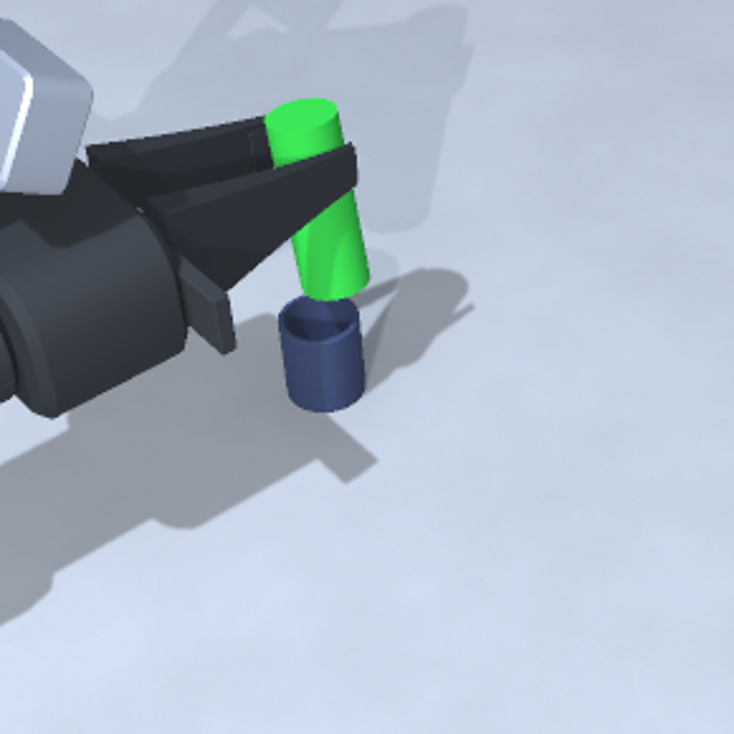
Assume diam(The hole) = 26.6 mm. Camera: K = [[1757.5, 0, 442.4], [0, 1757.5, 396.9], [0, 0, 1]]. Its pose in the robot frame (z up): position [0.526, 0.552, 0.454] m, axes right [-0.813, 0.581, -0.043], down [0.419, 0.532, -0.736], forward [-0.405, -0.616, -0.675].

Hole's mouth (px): (318, 317)
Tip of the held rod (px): (336, 281)
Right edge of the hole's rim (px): (353, 313)
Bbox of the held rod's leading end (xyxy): [301, 263, 370, 300]
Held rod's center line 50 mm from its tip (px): (310, 161)
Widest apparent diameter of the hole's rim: 71 px
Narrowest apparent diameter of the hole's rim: 45 px
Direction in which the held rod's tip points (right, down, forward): [0.14, 0.81, 0.57]
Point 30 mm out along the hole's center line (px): (311, 253)
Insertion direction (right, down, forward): [0.04, 0.74, 0.68]
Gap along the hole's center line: 0.0153 m
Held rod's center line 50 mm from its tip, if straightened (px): (324, 169)
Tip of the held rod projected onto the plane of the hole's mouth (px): (339, 313)
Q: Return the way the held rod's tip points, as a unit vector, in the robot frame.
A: [-0.01, 0.16, -0.99]
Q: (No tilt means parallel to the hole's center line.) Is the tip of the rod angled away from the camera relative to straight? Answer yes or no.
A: no
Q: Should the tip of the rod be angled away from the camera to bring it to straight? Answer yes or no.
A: yes
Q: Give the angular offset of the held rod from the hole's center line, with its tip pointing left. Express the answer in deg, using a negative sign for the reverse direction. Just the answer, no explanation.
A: -5
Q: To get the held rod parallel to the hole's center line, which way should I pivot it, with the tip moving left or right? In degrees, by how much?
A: Left, 5°
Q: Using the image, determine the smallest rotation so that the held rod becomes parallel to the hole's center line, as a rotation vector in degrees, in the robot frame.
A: [-9, 0, 0]
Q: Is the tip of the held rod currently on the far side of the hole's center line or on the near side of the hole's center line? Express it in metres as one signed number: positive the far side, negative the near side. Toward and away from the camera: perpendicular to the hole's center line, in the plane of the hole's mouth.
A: 0.0006
